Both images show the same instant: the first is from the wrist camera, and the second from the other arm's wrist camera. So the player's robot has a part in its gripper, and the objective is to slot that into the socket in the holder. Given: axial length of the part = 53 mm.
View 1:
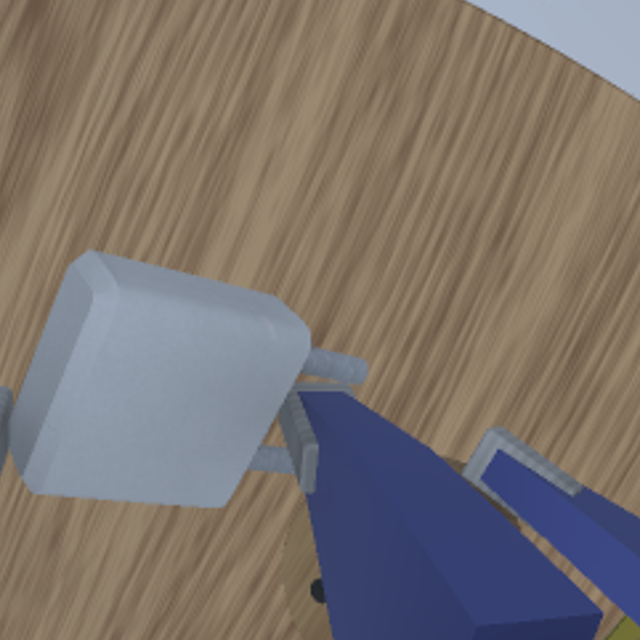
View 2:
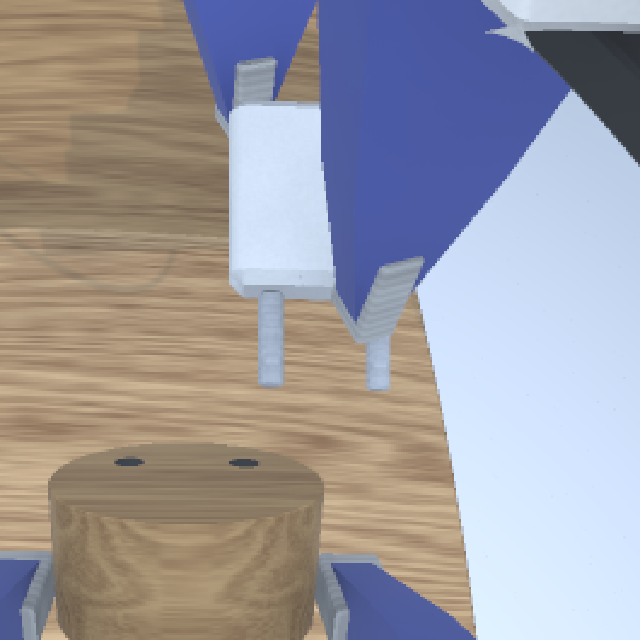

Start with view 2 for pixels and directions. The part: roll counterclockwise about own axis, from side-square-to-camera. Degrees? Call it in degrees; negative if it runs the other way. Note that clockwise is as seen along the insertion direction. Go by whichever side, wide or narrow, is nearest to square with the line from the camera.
+8
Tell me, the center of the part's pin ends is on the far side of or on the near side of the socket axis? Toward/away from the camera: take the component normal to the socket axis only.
Far side
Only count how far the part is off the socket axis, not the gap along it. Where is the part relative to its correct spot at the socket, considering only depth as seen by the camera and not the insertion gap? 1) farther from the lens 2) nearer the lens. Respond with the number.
1
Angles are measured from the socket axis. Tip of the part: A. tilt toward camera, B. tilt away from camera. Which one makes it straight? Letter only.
B
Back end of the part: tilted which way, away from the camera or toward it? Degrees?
Away from the camera, 17°
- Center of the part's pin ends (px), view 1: (333, 418)
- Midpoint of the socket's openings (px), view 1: (344, 553)
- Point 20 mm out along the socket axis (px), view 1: (281, 573)
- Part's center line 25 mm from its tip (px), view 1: (213, 399)
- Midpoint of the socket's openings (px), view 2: (186, 462)
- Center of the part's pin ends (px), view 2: (325, 388)
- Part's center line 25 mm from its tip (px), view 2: (324, 251)
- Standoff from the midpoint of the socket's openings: 11.2 mm
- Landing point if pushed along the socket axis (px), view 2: (321, 449)
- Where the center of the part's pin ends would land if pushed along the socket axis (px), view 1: (367, 416)
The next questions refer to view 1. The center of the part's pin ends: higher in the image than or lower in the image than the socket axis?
Higher
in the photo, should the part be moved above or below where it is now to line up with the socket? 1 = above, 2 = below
2
